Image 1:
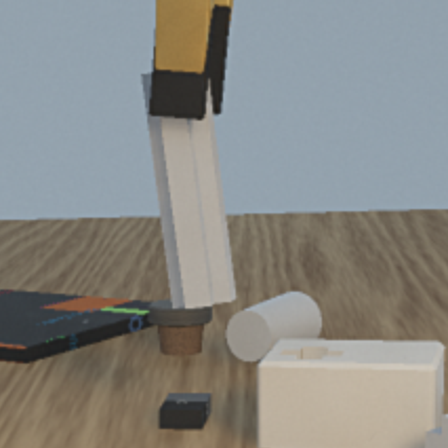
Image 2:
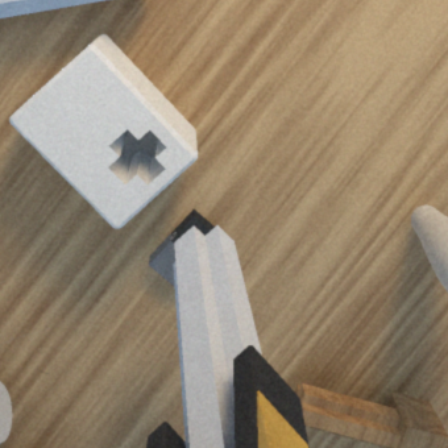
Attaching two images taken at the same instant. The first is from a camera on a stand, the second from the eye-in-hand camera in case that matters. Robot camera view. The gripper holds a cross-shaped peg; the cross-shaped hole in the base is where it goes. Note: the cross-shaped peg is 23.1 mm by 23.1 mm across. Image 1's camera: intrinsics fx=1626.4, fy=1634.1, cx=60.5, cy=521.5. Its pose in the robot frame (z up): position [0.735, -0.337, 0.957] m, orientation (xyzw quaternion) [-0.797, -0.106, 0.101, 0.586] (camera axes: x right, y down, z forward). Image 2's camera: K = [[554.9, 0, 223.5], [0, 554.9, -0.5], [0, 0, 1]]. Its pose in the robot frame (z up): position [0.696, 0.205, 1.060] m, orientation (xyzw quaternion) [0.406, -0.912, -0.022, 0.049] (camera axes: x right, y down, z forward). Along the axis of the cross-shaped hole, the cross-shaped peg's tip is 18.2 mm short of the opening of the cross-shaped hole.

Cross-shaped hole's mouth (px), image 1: (311, 352)
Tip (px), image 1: (204, 303)
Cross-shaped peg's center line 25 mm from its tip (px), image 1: (196, 238)
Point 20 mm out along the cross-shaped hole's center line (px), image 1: (312, 300)
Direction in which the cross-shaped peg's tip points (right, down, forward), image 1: [0.15, 0.96, 0.23]
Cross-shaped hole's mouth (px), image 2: (137, 157)
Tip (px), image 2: (203, 252)
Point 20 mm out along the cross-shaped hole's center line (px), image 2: (133, 176)
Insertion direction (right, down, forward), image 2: [-0.07, -0.08, 0.99]
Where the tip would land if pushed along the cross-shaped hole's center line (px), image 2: (202, 229)
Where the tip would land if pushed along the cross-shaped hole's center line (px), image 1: (205, 349)

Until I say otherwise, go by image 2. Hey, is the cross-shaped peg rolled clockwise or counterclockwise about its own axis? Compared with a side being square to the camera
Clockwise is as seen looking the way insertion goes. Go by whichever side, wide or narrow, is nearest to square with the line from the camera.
Counterclockwise

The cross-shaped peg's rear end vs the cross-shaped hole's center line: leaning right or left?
Right

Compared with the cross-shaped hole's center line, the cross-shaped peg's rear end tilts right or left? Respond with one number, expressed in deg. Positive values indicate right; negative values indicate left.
4

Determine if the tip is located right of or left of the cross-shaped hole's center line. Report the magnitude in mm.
29 mm right

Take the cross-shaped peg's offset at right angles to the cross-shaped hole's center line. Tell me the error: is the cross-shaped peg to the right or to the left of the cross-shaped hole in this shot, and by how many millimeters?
To the right, 29 millimeters

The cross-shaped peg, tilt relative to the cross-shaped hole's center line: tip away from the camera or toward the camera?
Toward

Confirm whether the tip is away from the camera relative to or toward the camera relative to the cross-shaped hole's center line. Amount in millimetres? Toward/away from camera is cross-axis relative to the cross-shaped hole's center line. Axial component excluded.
30 mm away

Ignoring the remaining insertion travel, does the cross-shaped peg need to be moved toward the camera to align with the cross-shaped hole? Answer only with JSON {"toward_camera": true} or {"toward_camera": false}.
{"toward_camera": true}

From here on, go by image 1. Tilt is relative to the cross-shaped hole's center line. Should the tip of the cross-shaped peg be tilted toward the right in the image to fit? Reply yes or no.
no

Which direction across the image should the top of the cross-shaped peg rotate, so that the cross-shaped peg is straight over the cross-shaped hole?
Right

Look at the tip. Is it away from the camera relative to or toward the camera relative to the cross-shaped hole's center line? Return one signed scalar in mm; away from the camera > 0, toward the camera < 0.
9
